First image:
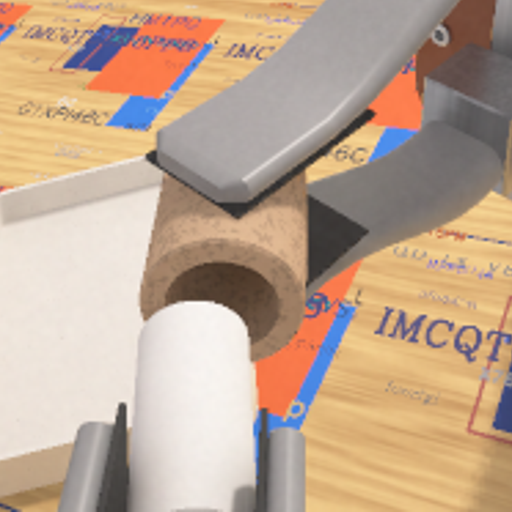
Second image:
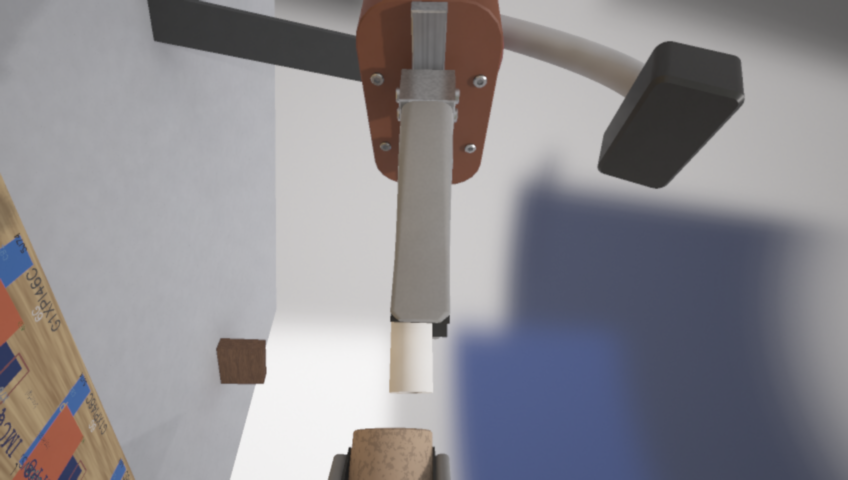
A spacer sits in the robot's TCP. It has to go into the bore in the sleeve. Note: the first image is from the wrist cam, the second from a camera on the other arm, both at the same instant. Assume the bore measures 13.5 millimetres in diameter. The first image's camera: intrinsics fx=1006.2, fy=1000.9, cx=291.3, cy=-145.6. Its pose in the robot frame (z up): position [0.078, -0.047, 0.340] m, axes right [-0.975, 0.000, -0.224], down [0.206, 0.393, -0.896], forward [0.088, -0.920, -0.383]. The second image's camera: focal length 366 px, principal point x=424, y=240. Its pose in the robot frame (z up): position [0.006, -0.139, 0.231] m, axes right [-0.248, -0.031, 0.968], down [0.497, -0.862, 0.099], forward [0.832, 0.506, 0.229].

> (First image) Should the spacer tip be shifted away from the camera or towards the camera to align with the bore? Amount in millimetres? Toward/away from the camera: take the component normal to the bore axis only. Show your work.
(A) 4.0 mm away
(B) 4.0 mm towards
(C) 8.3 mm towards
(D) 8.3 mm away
The first image: tip at x=193, y=342, bore at x=222, y=306
The second image: tip at x=410, y=392, bore at x=392, y=430
Let g be the gap along the axis, d the offset away from the first image's camera, and s the offset to the right in the first image
s ≈ -2.7 mm
In the first image it looks 3.7 mm out along the axis: 0.72 g + 0.7 d + 0.01 s = 3.7
In the second image it looks 4.4 mm across the axis (right is positive): -0.99 d - 0.17 s = 4.4
Solving: g = 9.0 mm, d = -4.0 mm
Answer: A
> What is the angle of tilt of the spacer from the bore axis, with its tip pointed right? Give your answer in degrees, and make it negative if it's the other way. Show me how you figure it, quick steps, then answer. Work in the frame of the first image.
Tip at x=193, y=342
10 mm back along its center line: x=192, y=426
If it were straight, that would be at x=182, y=426
The difference has a component of 10.3 px right
At about 10.29 px/mm, that's 10.3 / 10.29 = 1.0 mm
Its back end leans asin(1.0 / 10) = 6° that way, so its tip points left
Answer: -6
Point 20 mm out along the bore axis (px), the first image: x=205, y=466
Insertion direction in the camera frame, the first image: [0.02, -0.36, 0.93]
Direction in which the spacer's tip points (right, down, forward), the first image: [-0.08, -0.37, 0.92]
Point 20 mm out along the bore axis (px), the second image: x=396, y=349
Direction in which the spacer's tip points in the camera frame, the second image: [0.01, 0.90, -0.43]
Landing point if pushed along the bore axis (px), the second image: x=410, y=431
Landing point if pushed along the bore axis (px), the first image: x=202, y=278
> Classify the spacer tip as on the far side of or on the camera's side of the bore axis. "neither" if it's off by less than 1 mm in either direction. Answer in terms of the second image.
Far side
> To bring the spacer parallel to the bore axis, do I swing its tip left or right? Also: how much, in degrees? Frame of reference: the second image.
Left, 1°
